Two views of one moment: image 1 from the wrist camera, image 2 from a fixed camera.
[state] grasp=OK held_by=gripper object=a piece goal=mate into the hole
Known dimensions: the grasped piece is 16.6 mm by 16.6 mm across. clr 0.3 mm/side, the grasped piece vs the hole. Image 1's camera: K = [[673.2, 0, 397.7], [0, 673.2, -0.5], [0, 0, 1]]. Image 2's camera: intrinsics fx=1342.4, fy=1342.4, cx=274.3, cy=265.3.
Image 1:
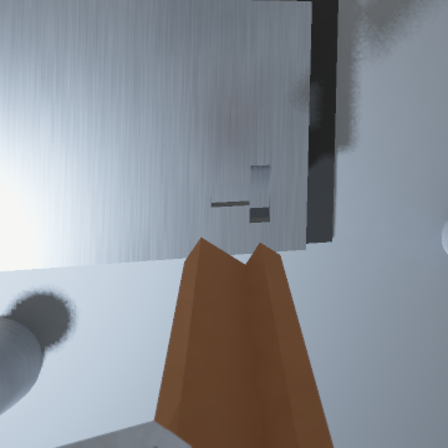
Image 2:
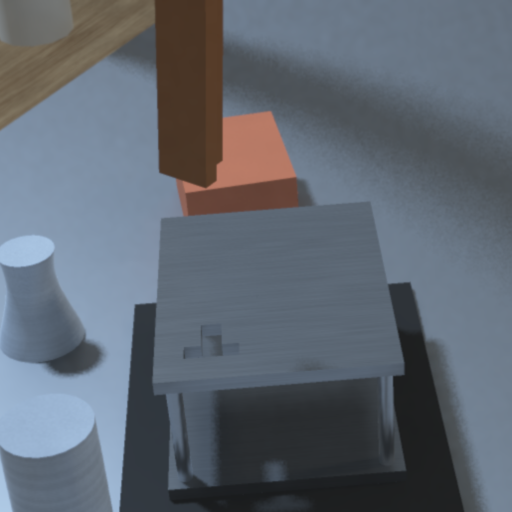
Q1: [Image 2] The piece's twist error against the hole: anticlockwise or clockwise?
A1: The twist error is clockwise.
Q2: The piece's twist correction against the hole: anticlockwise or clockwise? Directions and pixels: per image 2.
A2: The twist correction is anticlockwise.
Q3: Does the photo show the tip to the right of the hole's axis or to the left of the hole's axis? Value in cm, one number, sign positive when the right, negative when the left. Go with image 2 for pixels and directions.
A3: 0.20
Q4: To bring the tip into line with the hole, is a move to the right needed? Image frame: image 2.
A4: No
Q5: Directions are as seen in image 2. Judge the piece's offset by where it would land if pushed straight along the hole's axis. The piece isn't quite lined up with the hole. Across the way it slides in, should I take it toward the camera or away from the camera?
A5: toward
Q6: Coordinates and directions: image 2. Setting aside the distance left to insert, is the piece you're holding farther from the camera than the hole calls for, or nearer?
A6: Farther
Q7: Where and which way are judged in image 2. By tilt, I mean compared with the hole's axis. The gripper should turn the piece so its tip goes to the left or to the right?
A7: So the tip goes to the right.
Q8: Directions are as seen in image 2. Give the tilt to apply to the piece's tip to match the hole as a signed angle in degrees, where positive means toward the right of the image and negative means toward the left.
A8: +5°
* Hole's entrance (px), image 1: (241, 194)
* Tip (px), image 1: (225, 269)
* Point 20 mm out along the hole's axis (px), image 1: (243, 216)
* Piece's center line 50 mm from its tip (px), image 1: (226, 379)
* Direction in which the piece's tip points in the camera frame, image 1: [-0.25, 0.08, 0.97]
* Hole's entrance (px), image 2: (211, 340)
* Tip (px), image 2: (198, 169)
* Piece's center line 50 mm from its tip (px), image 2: (197, 7)
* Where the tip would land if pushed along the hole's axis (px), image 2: (216, 331)
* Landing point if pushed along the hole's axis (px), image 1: (225, 189)
